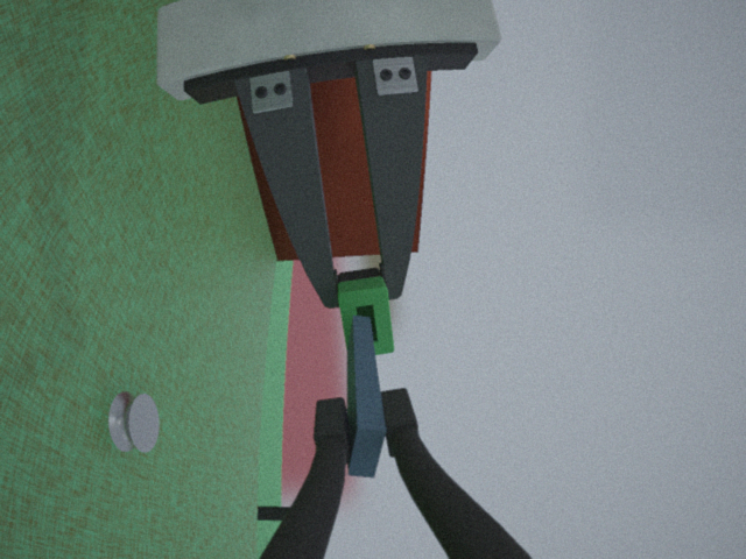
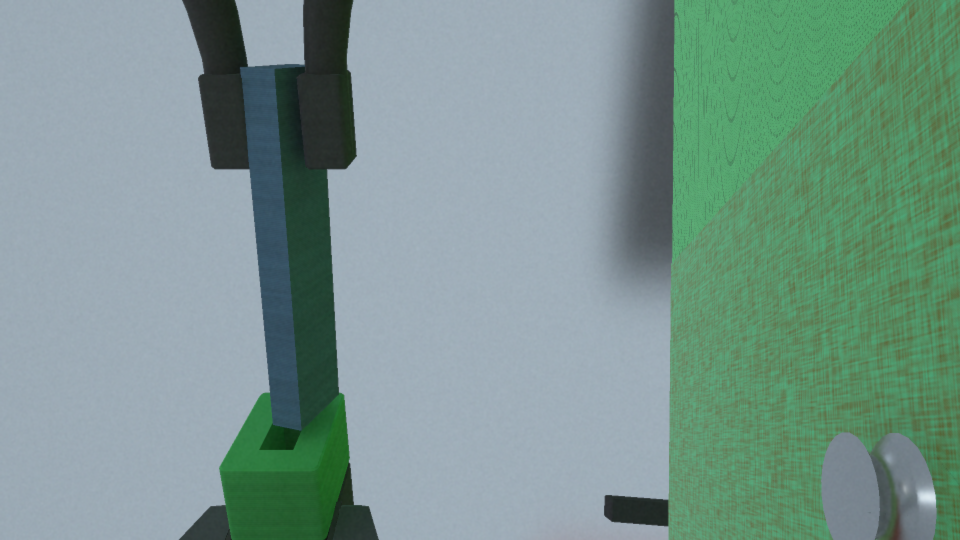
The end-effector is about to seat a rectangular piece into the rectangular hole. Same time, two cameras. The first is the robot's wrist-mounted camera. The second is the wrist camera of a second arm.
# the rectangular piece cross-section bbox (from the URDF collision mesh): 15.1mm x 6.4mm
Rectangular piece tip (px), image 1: (358, 334)
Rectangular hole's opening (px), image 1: (367, 324)
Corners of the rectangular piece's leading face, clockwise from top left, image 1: (353, 315), (370, 317), (363, 353), (346, 350)
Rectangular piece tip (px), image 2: (307, 408)
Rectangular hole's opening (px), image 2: (286, 427)
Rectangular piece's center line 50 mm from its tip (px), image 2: (290, 168)
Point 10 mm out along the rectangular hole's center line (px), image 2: (281, 384)
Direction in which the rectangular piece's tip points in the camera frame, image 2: [-0.02, 0.94, 0.34]
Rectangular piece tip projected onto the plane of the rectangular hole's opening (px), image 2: (308, 420)
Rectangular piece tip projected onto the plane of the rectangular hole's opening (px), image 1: (357, 331)
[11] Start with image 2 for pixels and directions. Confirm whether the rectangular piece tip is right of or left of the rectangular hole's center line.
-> Right
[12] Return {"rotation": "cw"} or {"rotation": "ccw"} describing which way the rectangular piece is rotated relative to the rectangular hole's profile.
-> {"rotation": "cw"}
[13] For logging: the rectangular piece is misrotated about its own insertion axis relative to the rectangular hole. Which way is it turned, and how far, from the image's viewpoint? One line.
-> clockwise 17 degrees
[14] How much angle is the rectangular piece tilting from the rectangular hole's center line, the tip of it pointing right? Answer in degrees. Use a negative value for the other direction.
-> -2
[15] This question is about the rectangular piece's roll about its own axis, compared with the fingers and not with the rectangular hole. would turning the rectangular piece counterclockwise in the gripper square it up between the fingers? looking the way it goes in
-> yes
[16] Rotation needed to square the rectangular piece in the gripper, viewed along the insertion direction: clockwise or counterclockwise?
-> Counterclockwise
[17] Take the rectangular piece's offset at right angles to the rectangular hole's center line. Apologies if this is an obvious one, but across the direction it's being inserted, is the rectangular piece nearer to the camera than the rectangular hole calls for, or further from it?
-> further
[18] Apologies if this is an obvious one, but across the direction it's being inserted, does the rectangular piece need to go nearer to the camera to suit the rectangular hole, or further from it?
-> nearer
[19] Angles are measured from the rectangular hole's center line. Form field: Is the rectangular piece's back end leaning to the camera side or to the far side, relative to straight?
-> The back end leans 2° to the far side.
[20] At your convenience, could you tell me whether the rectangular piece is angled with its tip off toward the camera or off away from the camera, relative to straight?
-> Toward
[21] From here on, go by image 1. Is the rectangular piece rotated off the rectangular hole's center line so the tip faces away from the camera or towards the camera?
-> Towards
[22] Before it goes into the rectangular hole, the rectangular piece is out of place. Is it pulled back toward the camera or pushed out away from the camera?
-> Pushed out
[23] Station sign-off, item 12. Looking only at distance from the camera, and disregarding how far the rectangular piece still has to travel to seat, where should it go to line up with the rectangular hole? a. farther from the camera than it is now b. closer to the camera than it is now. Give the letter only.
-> b
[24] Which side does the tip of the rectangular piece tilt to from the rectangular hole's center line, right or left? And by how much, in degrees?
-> Right, 1°
